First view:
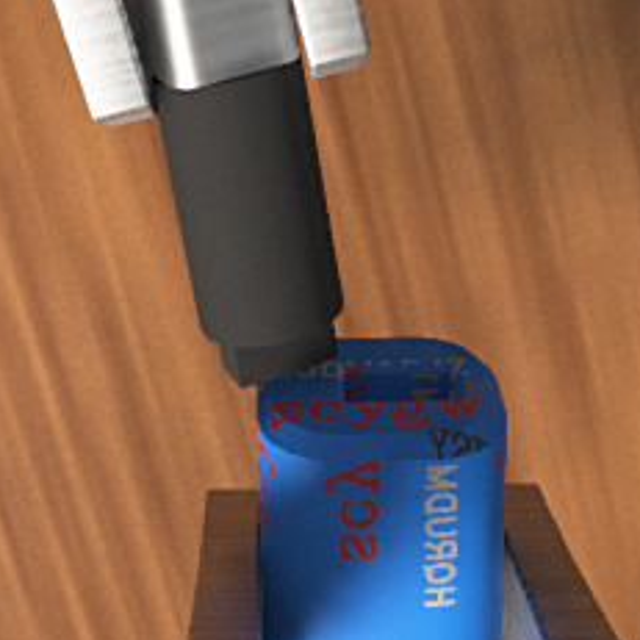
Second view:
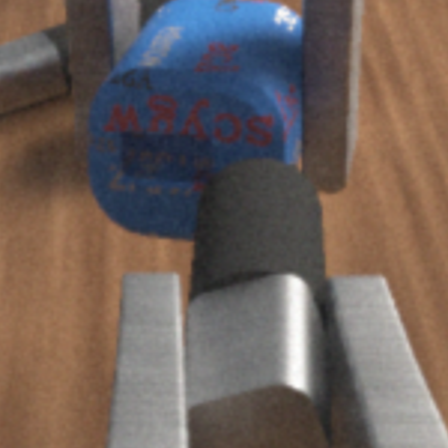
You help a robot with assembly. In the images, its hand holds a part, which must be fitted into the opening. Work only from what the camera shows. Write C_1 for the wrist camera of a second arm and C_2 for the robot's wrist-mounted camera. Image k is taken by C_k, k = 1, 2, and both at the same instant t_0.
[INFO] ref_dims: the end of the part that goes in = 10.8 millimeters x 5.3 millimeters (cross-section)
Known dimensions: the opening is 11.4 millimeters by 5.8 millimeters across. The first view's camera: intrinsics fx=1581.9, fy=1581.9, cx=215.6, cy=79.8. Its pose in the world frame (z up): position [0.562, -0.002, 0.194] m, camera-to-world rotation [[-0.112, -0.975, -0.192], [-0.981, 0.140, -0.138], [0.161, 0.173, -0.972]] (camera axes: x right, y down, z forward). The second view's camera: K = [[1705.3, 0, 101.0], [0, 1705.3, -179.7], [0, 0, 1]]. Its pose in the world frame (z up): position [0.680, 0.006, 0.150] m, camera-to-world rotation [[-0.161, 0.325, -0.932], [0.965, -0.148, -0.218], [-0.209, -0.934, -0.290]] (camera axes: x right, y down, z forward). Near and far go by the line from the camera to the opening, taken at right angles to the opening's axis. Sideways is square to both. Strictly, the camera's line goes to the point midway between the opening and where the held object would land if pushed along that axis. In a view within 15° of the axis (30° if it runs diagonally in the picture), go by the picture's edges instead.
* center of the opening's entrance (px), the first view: (399,382)
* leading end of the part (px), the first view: (281,364)
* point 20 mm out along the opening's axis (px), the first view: (401,195)
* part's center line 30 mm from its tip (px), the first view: (228,80)
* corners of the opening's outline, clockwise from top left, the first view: (340,369), (454,366), (461,396), (343,399)
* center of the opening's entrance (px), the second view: (165,160)
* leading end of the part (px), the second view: (259,192)
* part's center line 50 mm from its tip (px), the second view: (255,439)
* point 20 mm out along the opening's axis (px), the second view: (127,228)
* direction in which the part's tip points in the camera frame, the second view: [0.10, -0.23, 0.97]
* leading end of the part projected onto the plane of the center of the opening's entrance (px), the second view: (260,189)
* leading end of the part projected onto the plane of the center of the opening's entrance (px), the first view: (281,372)
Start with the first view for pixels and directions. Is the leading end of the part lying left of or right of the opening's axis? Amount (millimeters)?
left, 12 mm
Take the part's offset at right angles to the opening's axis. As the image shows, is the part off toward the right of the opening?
No
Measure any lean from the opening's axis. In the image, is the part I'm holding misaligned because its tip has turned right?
Yes
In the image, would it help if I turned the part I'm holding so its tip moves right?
No
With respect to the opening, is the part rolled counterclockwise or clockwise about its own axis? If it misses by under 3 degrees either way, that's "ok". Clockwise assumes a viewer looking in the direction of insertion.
counterclockwise
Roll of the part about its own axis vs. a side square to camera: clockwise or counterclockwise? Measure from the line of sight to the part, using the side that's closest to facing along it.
counterclockwise
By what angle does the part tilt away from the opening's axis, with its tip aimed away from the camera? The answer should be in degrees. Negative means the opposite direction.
-2
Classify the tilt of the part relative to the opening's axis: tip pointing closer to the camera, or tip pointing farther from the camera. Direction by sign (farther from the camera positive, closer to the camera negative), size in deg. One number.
-2
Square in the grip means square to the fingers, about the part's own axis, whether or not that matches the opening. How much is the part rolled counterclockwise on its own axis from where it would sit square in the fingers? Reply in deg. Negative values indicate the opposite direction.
+19
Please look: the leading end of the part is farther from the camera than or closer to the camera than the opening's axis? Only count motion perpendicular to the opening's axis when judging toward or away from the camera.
farther
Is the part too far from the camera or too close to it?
Too far from the camera, by 2 mm.
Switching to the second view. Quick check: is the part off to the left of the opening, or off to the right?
It's off to the right.
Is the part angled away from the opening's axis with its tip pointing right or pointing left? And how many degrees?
left, 9 degrees
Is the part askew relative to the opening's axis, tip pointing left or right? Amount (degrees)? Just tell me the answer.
left, 9 degrees
